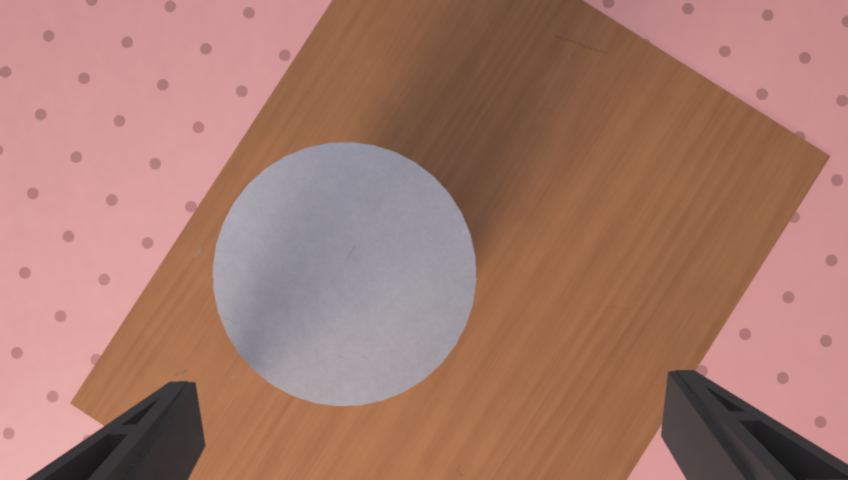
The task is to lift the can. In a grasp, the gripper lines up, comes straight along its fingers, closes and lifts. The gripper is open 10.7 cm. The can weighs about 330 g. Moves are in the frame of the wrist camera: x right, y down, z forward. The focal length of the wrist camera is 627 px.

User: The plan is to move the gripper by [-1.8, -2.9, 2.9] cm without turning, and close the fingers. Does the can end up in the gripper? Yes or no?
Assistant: Yes
